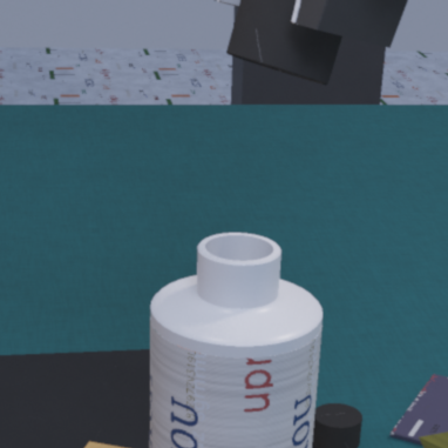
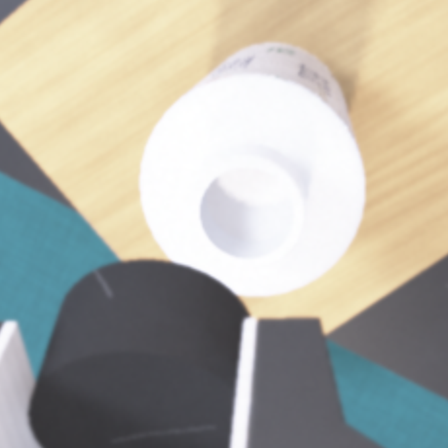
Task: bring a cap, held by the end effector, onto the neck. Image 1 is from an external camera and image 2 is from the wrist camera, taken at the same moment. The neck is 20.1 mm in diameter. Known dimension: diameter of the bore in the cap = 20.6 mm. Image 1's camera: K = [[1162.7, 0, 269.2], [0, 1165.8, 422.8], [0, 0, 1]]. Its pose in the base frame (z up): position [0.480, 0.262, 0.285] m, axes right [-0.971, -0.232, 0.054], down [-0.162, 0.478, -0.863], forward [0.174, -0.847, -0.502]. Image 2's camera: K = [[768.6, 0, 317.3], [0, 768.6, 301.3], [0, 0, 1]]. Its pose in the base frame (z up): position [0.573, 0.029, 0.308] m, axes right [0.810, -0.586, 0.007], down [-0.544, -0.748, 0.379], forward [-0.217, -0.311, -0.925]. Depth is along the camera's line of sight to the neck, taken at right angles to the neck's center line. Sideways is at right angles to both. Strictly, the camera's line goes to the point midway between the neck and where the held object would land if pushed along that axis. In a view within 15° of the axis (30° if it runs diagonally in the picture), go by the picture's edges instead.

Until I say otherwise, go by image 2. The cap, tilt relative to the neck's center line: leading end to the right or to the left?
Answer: Left
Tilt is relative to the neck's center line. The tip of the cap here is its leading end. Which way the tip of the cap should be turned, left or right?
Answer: It should be turned to the right.
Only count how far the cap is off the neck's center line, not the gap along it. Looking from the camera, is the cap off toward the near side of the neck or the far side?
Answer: Far side
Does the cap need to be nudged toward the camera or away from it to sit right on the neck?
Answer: Toward it
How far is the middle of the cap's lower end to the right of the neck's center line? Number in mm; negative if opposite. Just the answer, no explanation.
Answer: -6
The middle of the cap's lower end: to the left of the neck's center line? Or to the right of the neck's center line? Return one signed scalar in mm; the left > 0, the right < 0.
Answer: +6
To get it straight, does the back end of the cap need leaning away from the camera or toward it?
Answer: Toward the camera
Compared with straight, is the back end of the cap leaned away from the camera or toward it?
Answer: Away from the camera
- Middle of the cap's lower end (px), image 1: (276, 69)
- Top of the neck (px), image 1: (239, 247)
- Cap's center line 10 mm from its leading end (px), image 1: (290, 23)
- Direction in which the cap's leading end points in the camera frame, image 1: [-0.29, 0.92, 0.26]
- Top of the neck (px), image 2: (246, 214)
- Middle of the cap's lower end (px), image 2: (158, 332)
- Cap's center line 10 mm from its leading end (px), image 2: (147, 395)
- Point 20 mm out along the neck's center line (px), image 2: (235, 251)
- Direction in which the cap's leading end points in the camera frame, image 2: [-0.03, -0.67, 0.75]
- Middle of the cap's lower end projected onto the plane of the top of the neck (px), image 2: (205, 228)
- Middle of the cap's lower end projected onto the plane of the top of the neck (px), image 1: (266, 255)
